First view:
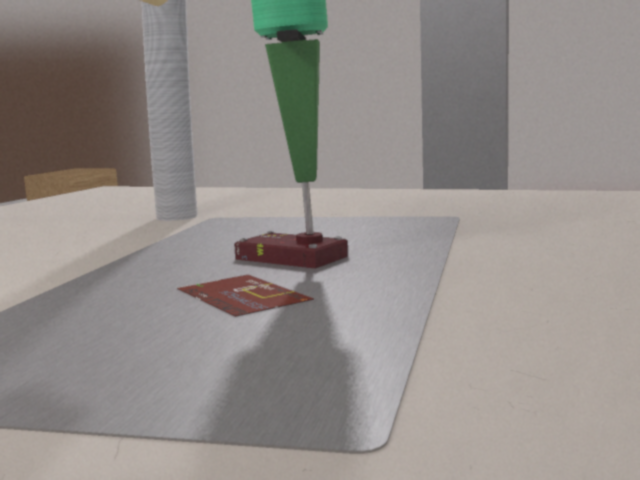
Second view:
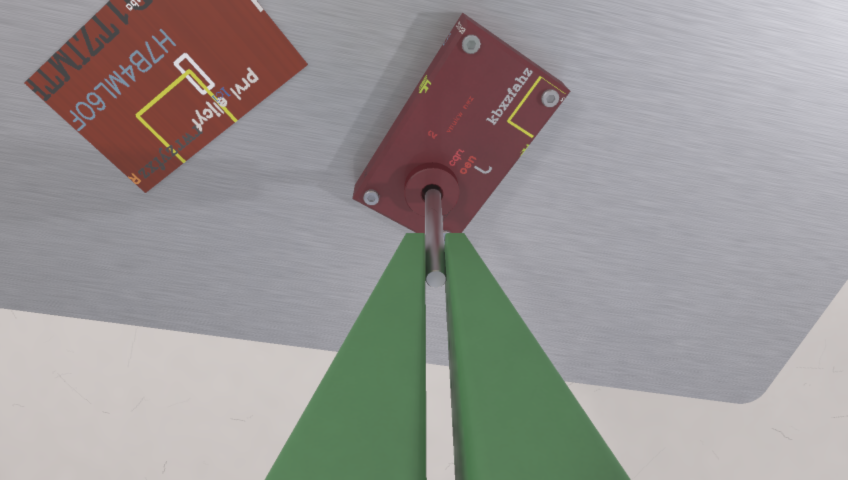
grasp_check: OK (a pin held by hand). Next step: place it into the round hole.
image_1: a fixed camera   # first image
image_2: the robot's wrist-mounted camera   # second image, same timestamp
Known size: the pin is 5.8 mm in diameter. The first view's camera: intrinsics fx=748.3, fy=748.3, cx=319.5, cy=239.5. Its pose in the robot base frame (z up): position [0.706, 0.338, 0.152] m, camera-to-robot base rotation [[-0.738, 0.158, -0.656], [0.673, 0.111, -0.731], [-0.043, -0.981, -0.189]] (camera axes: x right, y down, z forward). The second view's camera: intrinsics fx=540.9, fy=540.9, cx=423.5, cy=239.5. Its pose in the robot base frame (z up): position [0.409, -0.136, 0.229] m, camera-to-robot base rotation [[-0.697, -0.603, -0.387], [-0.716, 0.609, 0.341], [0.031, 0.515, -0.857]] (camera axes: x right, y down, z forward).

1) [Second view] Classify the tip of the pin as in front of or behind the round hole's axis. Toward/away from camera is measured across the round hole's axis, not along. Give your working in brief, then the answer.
The second view: tip at (433, 195), round hole at (431, 194)
The first view: tip at (310, 233), round hole at (309, 234)
Let g be the gap along the axis, d the offset away from the second view's camera, and s the offset to the right in the second view
s ≈ 0.3 mm
In the second view it looks 0.7 mm out along the axis: 0.44 g + 0.9 d = 0.7
In the first view it looks 0.3 mm out along the axis: 0.98 g + 0.01 d + 0.18 s = 0.3
Solving: g = 0.2 mm, d = 0.7 mm
=> Behind
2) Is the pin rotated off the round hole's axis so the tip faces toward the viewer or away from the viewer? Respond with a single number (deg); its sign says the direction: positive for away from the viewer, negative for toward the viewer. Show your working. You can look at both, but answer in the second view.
If it were straight, the pin would be seen about 27° from end-on
It's seen about 24° from end-on
Its tail end leans 27 - 24 = 3° toward the viewer, so its tip points away from the viewer
=> 3
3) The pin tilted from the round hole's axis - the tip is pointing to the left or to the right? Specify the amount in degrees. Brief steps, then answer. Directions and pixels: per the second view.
Tip at (433, 195)
50 mm back along its center line: (435, 266)
If it were straight, that would be at (440, 273)
The difference has a component of 4.5 px to the left
At about 3.48 px/mm, that's 4.5 / 3.48 = 1.3 mm
Its tail end leans asin(1.3 / 50) = 1° that way, so its tip points to the right
=> 1° right
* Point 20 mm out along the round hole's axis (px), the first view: (308, 207)
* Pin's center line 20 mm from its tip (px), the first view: (307, 207)
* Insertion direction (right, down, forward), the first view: [0.04, 0.98, 0.19]
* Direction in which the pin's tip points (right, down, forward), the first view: [0.09, 0.97, 0.22]
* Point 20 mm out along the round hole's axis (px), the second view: (434, 220)
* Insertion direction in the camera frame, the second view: [-0.03, -0.52, 0.86]
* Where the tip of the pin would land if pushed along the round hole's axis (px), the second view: (432, 195)
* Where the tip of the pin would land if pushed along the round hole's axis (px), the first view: (310, 233)
